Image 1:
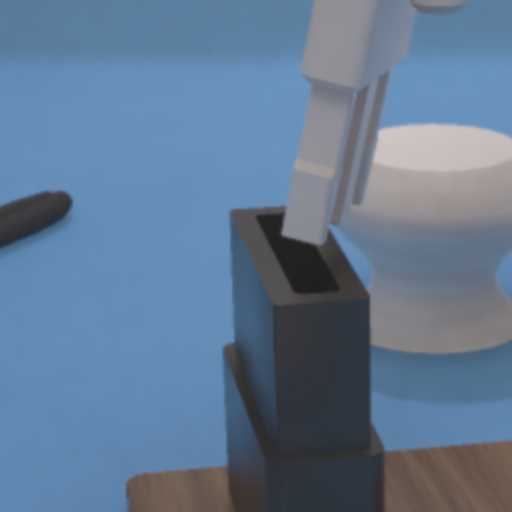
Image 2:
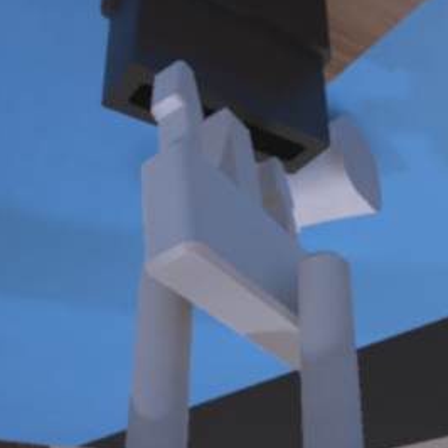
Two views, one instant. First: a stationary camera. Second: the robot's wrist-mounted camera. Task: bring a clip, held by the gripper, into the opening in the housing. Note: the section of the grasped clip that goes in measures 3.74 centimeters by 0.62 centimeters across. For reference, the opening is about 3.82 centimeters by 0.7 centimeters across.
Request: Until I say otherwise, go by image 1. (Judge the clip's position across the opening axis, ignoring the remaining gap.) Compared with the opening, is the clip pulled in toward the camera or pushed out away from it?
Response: Pushed out

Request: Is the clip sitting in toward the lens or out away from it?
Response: out

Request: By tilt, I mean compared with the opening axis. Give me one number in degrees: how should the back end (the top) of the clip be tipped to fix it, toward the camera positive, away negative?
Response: +3.6°

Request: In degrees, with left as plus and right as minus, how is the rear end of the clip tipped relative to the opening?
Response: -12.5°

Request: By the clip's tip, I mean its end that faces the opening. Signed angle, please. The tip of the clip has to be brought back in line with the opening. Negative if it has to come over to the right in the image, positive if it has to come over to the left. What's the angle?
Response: -12.5°

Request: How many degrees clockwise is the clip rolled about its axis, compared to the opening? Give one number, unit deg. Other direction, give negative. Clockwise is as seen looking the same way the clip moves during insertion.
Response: +23.1

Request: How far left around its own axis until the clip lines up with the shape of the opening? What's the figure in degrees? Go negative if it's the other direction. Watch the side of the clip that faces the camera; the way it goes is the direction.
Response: -23.1

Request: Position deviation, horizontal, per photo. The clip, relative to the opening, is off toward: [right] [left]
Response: Right

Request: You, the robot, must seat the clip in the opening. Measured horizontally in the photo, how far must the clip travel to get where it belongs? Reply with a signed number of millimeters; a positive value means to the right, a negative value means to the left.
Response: -5 mm

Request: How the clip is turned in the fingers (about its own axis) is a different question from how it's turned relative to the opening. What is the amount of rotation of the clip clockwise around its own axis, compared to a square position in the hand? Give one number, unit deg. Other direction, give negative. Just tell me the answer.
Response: -32.4
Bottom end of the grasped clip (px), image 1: (324, 217)
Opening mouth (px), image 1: (295, 251)
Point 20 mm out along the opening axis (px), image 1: (292, 122)
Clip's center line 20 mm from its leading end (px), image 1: (351, 89)
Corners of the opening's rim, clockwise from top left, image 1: (254, 214), (296, 212), (342, 291), (294, 294)
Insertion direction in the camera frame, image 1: [-0.01, 0.89, 0.46]
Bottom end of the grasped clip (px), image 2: (224, 125)
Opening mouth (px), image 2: (222, 126)
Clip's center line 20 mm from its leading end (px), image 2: (236, 203)
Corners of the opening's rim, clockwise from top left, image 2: (142, 81), (308, 147), (289, 163), (125, 102)
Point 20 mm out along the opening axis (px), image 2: (222, 214)
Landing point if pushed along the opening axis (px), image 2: (223, 107)
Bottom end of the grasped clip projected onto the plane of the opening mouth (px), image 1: (324, 243)
